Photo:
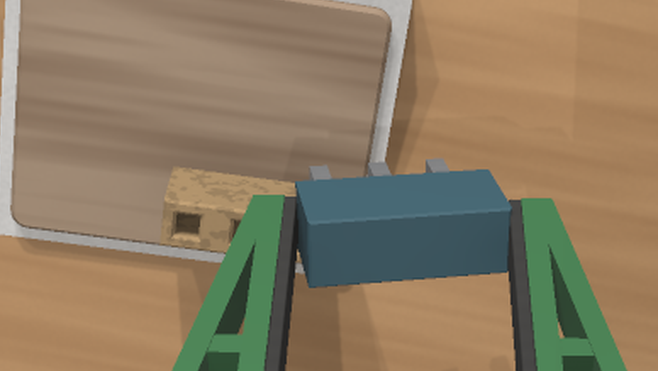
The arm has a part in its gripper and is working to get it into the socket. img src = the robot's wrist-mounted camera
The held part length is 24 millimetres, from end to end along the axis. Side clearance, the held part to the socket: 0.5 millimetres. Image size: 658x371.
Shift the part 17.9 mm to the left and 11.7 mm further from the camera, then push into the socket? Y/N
No. Tilt the part's tail end 8° to the left, pivoting on its leading end. Roll it 9° clockwise, as seen from its tail end. Then make that move, and guide it straight in.
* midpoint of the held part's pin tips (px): [376, 170]
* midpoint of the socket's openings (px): [244, 234]
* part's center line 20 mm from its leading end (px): [404, 234]
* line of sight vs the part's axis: 26°
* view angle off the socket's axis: 24°
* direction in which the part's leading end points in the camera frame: [-0.20, -0.47, 0.86]
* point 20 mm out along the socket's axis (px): [235, 298]
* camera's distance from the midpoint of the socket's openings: 19.7 cm
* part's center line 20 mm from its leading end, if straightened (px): [381, 230]
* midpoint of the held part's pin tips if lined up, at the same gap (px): [243, 243]
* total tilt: 9°
